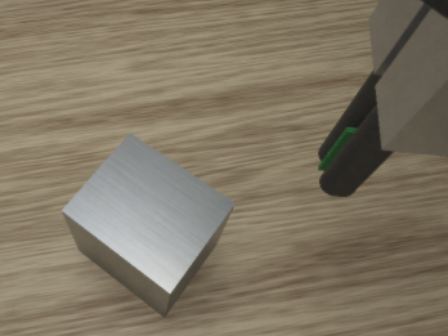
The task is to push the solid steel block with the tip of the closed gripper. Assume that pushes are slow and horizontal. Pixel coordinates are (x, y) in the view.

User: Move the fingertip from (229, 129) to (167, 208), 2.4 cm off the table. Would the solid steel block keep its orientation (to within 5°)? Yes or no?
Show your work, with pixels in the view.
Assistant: In the view, it goes mostly down.
The center of mass is at (148, 229).
The push's line passes through the center of mass.
Pushing down, through the center of mass, slides it with almost no turn.
Answer: Yes
